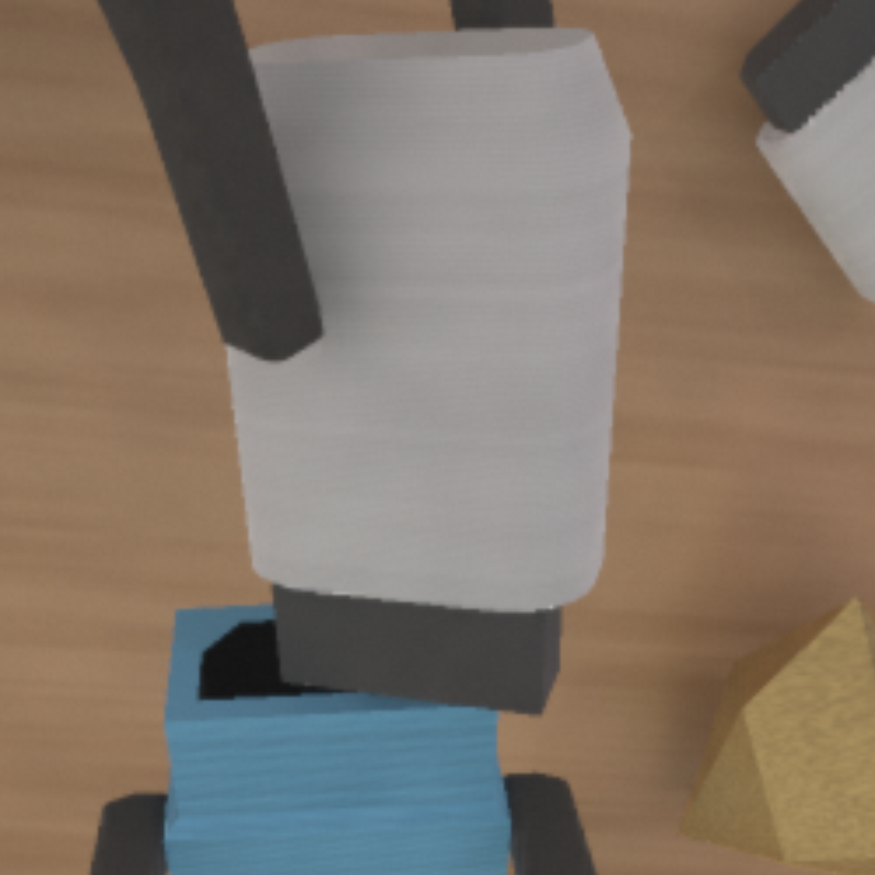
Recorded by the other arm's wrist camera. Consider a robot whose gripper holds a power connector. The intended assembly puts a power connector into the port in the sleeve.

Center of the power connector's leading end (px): (426, 664)
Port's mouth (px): (327, 654)
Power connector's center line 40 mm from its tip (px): (412, 162)
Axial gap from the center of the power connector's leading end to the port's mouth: 0.9 mm
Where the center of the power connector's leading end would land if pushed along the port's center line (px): (426, 672)

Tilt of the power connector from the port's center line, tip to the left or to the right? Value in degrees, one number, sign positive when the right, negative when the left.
2

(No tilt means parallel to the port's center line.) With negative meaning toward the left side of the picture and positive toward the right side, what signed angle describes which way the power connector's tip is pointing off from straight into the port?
+2°

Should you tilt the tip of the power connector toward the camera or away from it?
away

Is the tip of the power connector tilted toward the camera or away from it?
toward

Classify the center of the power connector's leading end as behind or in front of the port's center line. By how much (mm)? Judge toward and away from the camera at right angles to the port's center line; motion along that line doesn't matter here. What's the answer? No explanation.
In front, 3.2 mm

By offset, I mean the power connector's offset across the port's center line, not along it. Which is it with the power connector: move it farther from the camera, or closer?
Move it farther from the camera, 3.2 mm.

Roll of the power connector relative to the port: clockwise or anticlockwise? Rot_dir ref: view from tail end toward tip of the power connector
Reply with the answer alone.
Clockwise
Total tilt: 4°
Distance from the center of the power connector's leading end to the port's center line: 9.3 mm
